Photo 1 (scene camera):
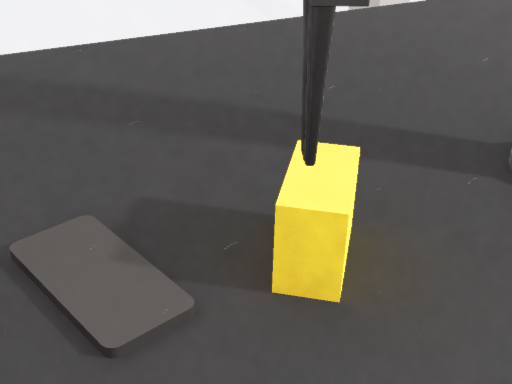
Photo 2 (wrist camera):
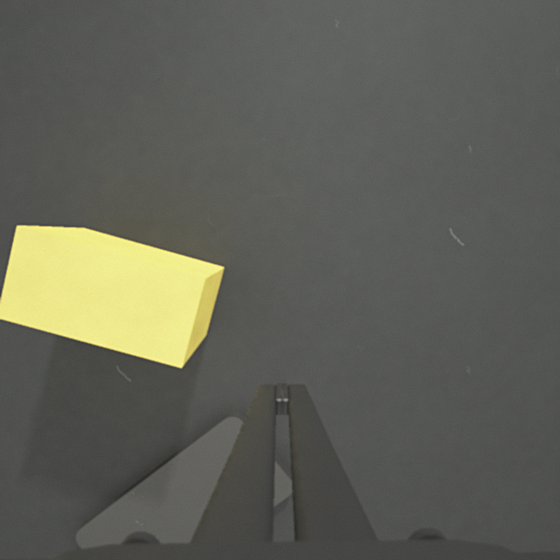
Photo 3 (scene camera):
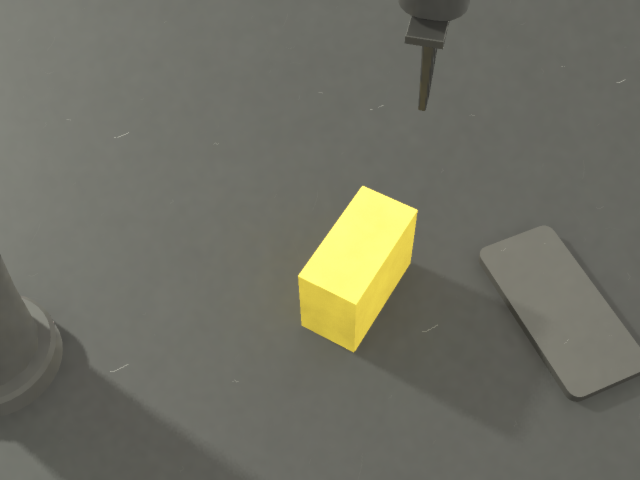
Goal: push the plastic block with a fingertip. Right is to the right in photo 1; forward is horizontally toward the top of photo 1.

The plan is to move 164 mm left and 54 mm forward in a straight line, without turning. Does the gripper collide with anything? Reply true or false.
false
